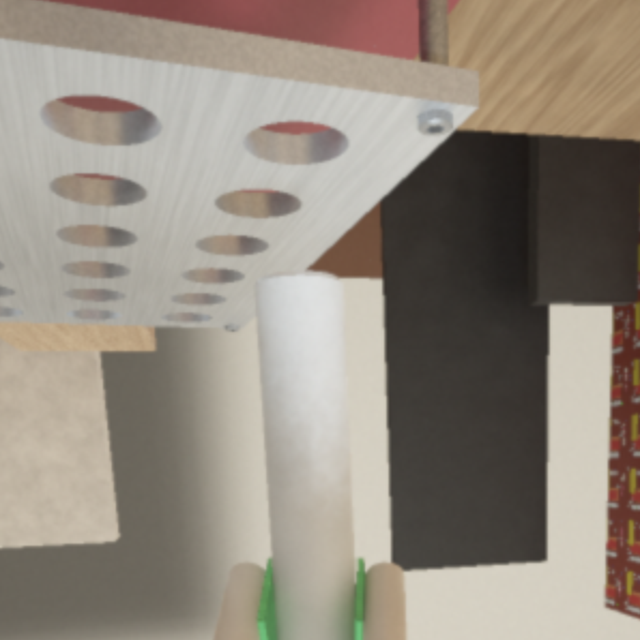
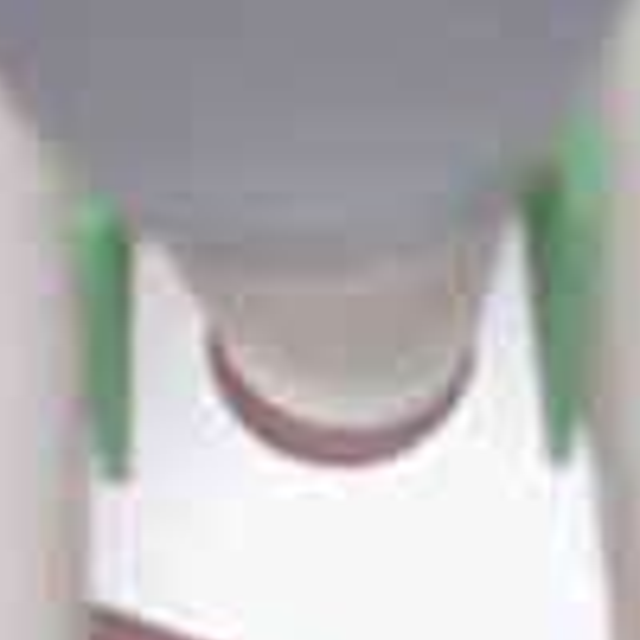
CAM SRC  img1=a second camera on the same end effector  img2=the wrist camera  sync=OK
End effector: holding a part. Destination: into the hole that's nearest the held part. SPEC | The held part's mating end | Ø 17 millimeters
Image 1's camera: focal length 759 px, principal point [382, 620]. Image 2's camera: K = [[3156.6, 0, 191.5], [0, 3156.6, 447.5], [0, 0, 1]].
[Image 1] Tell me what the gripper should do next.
Move the part 1 mm to the right. Then slide it straight in.
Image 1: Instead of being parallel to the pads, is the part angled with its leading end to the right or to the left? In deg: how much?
2° left
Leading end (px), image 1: [298, 280]
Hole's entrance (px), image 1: [296, 144]
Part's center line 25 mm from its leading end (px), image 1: [305, 415]
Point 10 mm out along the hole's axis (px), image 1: [299, 203]
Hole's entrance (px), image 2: [341, 337]
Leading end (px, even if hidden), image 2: [350, 292]
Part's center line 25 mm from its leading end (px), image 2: [343, 243]
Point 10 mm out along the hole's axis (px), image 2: [339, 323]
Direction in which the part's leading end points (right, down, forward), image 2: [0.07, 0.06, 1.00]
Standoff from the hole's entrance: 23 mm
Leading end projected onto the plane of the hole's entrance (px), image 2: [355, 327]
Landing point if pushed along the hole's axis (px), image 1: [291, 146]
